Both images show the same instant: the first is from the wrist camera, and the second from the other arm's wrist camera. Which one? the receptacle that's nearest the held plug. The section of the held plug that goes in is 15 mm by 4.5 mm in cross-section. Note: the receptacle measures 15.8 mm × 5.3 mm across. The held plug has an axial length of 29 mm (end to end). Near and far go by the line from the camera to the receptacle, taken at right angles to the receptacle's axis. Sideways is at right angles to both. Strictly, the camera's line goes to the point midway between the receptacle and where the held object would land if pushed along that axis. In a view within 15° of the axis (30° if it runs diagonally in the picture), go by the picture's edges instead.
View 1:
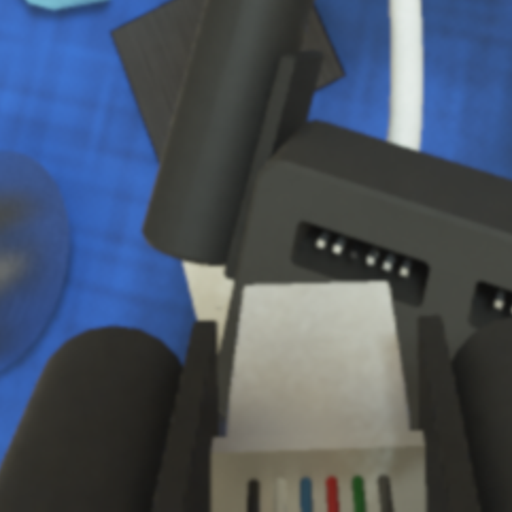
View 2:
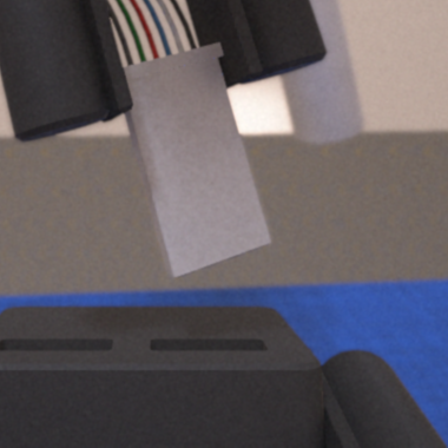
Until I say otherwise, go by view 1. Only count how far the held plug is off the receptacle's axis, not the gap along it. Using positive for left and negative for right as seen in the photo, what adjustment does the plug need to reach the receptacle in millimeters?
-2 mm

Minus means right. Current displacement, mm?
2 mm

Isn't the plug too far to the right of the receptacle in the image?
No

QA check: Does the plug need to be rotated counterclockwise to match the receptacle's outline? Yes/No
No

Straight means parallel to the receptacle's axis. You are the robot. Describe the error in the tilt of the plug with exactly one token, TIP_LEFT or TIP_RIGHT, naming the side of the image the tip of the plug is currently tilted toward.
TIP_LEFT

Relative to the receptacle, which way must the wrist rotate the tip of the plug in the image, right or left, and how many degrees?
Right, 14 degrees

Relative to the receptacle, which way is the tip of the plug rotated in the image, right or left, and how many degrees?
Left, 14 degrees

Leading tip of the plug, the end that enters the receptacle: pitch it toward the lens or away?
Toward the lens

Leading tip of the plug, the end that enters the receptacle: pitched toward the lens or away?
Away

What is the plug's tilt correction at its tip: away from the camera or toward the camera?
The tip needs 9° toward the camera.
